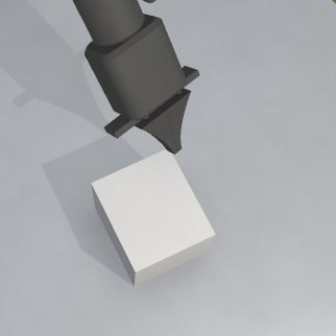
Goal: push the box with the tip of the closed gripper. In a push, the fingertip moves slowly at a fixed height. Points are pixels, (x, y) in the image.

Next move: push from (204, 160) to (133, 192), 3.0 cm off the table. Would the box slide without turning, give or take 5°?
No

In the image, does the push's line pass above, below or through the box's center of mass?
Above it

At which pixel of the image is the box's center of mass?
(150, 220)

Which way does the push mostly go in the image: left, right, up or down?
left
